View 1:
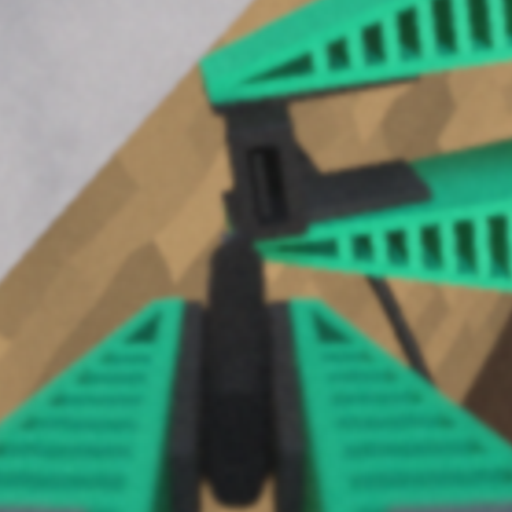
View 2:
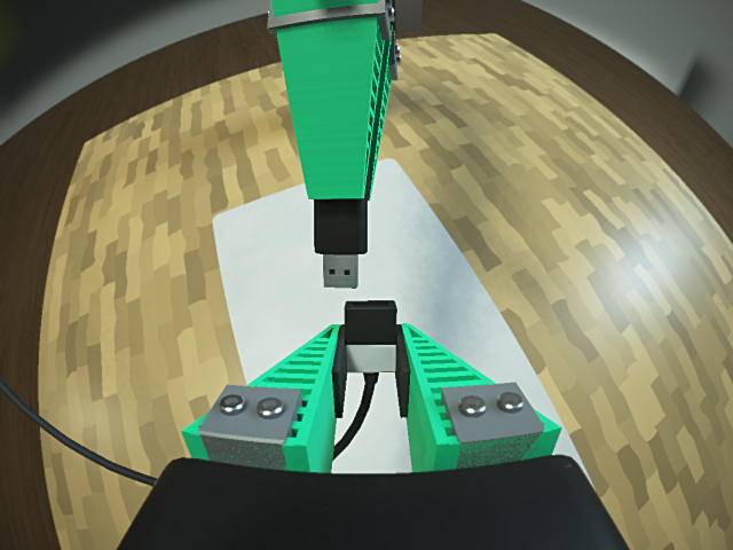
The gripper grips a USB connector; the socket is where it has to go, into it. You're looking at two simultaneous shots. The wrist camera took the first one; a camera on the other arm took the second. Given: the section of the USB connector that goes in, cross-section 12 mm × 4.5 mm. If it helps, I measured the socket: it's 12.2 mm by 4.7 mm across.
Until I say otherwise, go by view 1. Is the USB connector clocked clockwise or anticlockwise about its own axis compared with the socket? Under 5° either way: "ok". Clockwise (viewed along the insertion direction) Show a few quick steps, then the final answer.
Across its tip, its midline runs from (221, 270) to (252, 269)
Matched to the socket, that would run from (221, 272) to (252, 267)
So it's rolled about 8° clockwise
=> Clockwise
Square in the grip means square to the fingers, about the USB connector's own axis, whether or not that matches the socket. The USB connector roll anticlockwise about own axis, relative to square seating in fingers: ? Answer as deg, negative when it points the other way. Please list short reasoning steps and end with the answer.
Across its tip, its midline runs from (221, 270) to (252, 269)
Square in the fingers, that would run from (221, 270) to (252, 269)
So it's rolled about 0°
=> 0
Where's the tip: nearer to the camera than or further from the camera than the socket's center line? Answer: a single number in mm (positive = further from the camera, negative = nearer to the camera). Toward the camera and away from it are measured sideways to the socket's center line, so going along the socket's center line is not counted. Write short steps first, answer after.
View 1: tip at (236, 270), socket at (267, 185)
View 2: tip at (341, 286), socket at (370, 303)
Let g be the gap along the axis, d the offset away from view 1's camera, and s the offset to the right in view 1
s ≈ -5.7 mm
In view 1 it looks 11.3 mm out along the axis: 0.32 g + 0.94 d + 0.05 s = 11.3
In view 2 it looks 6.1 mm out along the axis: 0.96 g + 0.01 d - 0.27 s = 6.1
Solving: g = 4.6 mm, d = 10.7 mm
=> 10.7
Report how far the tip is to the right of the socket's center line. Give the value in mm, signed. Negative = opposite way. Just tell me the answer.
-5.7
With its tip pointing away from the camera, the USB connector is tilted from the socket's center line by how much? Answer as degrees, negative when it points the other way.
1
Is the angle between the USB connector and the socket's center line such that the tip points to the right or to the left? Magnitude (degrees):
1° right
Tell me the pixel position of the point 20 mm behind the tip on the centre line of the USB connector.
(237, 330)
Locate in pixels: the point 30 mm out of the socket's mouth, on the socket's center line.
(280, 266)
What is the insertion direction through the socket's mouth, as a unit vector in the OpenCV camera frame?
[0.01, -0.30, 0.95]
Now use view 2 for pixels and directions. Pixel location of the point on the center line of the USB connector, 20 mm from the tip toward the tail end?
(340, 230)
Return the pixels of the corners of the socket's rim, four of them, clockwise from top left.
(352, 302), (388, 301), (388, 305), (352, 306)
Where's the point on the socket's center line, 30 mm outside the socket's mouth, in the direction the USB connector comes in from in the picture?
(369, 214)
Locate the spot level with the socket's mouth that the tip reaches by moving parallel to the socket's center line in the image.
(341, 299)
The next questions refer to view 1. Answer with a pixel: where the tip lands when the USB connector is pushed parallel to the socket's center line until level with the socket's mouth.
(236, 257)
